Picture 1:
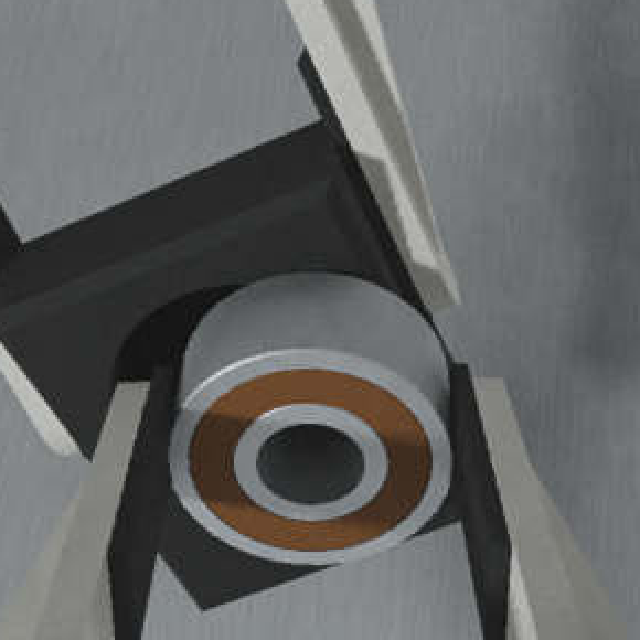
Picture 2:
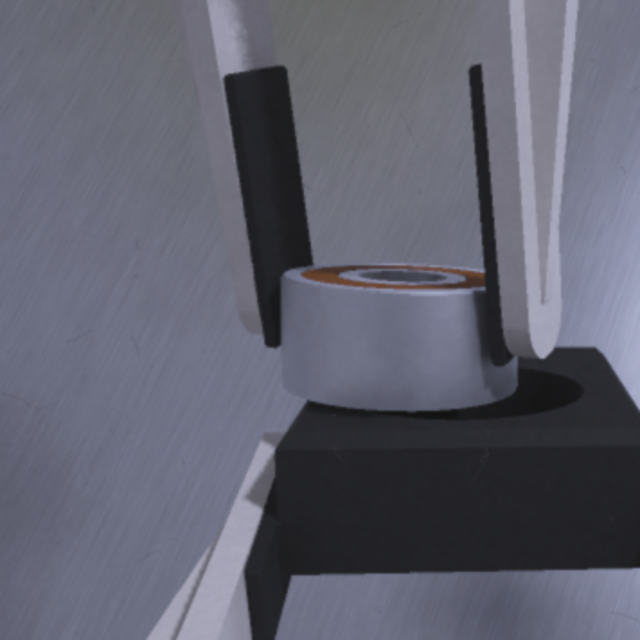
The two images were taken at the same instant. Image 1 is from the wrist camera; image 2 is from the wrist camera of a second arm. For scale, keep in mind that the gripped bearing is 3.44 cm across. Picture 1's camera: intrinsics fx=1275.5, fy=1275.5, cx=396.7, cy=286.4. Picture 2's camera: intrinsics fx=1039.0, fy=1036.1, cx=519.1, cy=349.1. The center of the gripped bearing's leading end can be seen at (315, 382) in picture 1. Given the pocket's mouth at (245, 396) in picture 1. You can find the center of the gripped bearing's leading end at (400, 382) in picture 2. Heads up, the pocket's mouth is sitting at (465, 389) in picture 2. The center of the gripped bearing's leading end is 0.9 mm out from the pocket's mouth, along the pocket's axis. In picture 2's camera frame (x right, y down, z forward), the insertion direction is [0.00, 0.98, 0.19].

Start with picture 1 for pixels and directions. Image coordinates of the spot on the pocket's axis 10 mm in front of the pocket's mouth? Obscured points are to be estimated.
(242, 445)
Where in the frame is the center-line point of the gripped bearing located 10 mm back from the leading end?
(312, 432)
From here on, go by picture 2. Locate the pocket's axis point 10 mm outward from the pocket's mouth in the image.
(464, 323)
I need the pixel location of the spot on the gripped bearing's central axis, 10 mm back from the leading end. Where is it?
(402, 316)
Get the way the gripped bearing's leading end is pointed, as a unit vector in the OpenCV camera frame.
[-0.04, 0.98, 0.18]
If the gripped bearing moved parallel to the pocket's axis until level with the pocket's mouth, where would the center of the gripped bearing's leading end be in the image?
(400, 388)
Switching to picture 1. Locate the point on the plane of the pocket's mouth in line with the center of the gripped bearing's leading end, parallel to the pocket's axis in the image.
(315, 378)
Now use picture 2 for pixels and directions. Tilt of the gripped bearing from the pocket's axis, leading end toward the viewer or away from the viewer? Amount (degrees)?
0 deg
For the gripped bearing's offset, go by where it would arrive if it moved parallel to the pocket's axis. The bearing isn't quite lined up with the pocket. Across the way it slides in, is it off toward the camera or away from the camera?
away
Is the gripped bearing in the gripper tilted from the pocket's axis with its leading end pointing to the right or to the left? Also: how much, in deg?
left, 3 deg
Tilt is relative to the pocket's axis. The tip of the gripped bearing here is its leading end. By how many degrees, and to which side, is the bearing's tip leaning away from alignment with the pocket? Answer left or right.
3 degrees, left
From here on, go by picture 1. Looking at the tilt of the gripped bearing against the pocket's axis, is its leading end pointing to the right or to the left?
right
